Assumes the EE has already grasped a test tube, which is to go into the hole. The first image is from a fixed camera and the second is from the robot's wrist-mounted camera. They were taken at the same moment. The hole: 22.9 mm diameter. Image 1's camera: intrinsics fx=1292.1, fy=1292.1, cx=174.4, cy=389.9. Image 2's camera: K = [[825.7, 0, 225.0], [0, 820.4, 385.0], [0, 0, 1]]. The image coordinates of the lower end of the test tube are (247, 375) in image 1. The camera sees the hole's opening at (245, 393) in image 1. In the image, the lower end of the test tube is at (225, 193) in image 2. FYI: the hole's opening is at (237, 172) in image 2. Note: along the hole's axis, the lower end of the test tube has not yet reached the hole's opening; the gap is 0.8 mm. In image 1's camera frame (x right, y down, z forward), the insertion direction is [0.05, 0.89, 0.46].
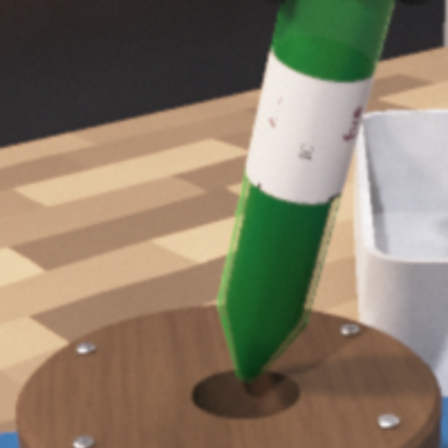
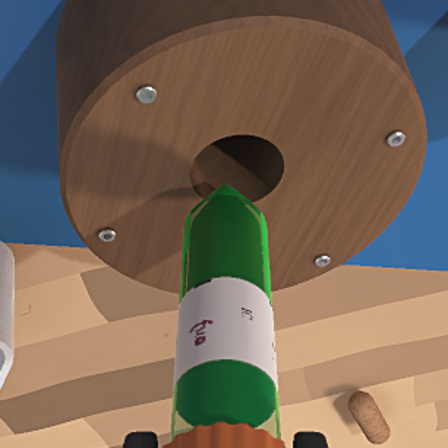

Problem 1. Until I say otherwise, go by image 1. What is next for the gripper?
Swing the test tube's rear end 12 degrees to the left and 11 degrees further from the camera, pivoting on its tip. Shift the test tube 0.6 cm nearer to the camera. Then guide it straight in.
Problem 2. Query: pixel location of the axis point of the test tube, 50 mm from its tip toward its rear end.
(297, 168)
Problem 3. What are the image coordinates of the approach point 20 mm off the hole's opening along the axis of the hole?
(242, 305)
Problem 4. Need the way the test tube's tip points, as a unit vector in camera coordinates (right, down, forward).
[-0.15, 0.78, 0.61]
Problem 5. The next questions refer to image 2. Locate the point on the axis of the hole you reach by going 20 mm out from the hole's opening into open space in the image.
(249, 234)
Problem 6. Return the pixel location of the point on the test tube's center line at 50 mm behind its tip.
(225, 321)
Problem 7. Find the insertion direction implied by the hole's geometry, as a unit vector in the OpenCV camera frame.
[-0.13, -0.84, 0.53]
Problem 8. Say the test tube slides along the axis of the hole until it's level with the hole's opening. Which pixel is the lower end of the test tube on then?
(225, 191)
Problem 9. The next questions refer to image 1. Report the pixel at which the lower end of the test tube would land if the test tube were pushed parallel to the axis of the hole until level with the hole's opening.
(247, 379)
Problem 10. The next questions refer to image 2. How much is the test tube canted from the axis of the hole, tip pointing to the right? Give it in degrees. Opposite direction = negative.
5
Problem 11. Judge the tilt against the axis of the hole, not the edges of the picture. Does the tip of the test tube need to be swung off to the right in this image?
No.
